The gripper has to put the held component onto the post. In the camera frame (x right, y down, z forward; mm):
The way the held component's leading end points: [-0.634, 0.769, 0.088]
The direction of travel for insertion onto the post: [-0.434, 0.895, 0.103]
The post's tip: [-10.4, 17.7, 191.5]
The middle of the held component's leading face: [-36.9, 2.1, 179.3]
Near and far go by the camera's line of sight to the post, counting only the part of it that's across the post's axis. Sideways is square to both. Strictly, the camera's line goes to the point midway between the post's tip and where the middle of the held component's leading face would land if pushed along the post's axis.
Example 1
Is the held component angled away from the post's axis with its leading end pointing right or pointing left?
Left
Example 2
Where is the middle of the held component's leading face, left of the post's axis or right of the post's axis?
Left
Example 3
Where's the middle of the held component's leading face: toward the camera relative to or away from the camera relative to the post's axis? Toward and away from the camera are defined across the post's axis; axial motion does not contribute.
Toward
